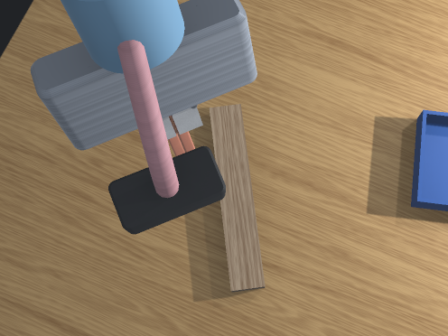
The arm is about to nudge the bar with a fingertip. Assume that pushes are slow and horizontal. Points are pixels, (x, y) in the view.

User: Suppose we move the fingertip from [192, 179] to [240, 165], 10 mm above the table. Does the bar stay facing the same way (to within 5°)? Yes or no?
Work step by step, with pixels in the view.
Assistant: In the view, it goes mostly right.
The center of mass is at [236, 195].
The push's line passes above the center of mass.
Pushing right, above the center of mass, turns it clockwise.
Answer: No
